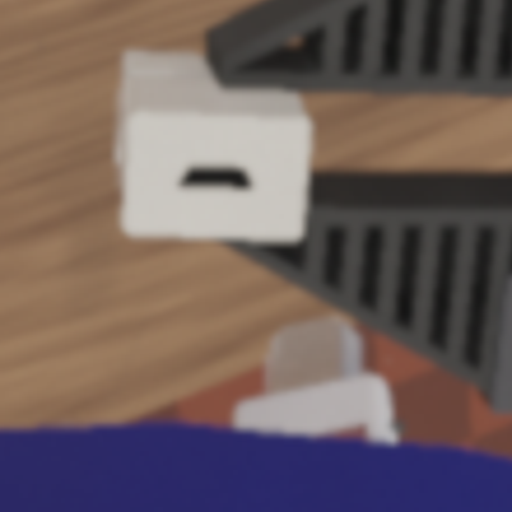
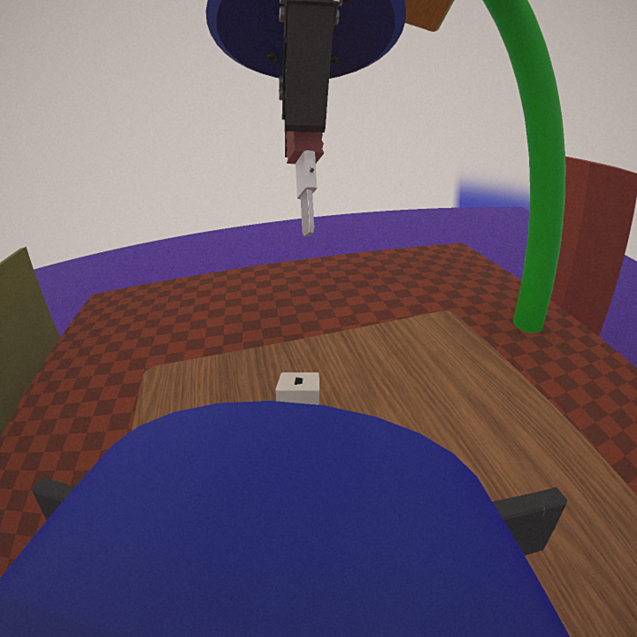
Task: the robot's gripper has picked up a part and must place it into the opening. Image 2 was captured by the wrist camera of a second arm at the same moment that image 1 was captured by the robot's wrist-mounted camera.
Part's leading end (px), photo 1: (311, 329)
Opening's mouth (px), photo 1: (216, 177)
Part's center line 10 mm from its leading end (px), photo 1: (311, 393)
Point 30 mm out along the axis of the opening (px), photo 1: (247, 296)
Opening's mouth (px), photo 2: (298, 380)
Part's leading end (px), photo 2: (308, 234)
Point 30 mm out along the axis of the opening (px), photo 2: (297, 283)
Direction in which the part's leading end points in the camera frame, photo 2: [0.06, 1.00, 0.01]
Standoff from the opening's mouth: 44 mm
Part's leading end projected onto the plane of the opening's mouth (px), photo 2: (309, 384)
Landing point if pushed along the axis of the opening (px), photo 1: (251, 146)
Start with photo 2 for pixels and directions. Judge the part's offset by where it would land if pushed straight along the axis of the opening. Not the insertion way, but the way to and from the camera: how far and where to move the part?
3 mm farther from the camera
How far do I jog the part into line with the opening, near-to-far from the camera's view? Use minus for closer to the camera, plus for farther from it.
+3 mm
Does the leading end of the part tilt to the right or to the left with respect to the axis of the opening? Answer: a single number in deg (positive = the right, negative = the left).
+3
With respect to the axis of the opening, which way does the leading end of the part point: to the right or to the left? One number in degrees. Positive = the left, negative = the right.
-3
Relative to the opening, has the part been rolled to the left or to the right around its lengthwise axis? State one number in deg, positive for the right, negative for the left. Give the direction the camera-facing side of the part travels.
+19
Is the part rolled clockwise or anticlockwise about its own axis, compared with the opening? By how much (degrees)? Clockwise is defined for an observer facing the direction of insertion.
19° anticlockwise
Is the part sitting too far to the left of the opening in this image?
No
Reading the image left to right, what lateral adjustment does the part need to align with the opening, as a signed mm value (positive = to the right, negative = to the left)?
-3 mm
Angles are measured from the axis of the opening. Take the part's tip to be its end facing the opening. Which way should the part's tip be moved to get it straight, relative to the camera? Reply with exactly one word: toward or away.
away
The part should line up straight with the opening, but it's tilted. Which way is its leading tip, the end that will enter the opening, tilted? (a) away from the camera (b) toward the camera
b
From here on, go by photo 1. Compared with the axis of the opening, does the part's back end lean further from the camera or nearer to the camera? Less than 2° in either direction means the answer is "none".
none
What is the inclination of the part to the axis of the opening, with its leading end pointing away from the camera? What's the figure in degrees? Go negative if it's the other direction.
-1
